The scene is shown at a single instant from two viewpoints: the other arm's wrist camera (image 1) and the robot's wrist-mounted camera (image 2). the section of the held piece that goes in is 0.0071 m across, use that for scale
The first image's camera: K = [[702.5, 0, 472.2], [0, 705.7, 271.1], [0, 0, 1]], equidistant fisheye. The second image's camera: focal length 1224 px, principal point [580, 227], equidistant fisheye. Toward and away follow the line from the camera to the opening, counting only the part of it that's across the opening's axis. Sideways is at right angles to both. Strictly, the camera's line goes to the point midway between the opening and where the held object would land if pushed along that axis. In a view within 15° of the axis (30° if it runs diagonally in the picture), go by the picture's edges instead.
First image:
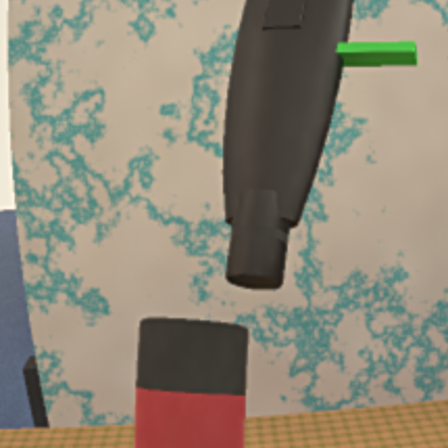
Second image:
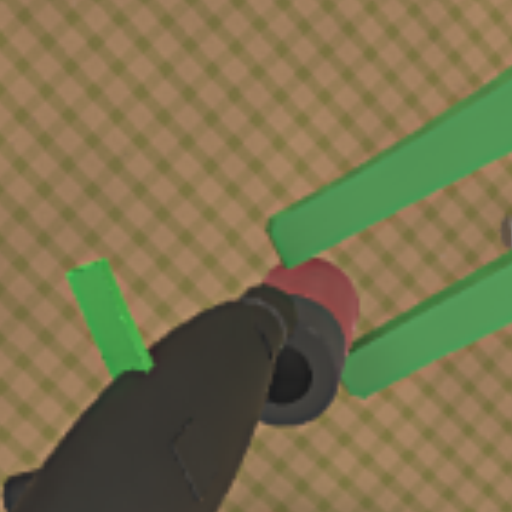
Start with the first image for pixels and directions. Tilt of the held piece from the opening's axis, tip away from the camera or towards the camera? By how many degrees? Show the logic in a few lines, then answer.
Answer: Tip at [253, 282]
30 mm back along its center line: [286, 66]
If it were straight, that would be at [277, 51]
The difference has a component of 11.7 px away from the camera
At about 3.28 px/mm, that's 11.7 / 3.28 = 3.6 mm
Its tail end leans asin(3.6 / 30) = 7° that way, so its tip points towards the camera
Answer: 7° towards

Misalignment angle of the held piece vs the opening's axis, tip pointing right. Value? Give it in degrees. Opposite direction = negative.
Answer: -3

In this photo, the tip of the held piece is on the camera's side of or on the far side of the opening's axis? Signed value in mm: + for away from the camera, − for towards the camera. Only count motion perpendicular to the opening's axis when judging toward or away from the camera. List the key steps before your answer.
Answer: The first image: tip at [253, 282], opening at [194, 323]
The second image: tip at [267, 312], opening at [279, 374]
Let g be the gap along the axis, d the offset away from the first image's camera, and s the offset to the right in the first image
s ≈ 7.0 mm
In the first image it looks 5.3 mm out along the axis: 1.0 g - 0.07 d = 5.3
In the second image it looks -5.8 mm out along the axis: 0.42 g + 0.83 d - 0.37 s = -5.8
Solving: g = 4.9 mm, d = -6.3 mm
Answer: -6.3

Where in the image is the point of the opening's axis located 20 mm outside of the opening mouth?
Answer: [208, 168]

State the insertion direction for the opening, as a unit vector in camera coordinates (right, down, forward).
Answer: [-0.03, 0.99, -0.16]

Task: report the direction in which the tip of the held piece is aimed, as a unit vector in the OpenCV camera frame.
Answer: [-0.03, 0.96, -0.29]

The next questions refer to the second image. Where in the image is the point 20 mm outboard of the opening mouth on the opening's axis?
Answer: [249, 449]

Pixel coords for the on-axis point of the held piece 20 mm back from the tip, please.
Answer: [209, 390]

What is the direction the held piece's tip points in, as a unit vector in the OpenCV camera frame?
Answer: [0.05, -0.31, 0.95]

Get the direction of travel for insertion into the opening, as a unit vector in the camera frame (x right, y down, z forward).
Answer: [-0.07, -0.27, 0.96]

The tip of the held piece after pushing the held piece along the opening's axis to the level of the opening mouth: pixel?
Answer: [274, 298]

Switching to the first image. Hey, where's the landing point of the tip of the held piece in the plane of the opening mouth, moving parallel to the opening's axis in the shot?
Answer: [251, 323]

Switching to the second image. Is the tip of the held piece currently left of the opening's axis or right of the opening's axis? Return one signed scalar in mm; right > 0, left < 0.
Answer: -4.1

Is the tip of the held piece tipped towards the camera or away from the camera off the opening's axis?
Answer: towards

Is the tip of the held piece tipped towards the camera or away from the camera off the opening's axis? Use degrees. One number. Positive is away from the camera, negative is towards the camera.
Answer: -5
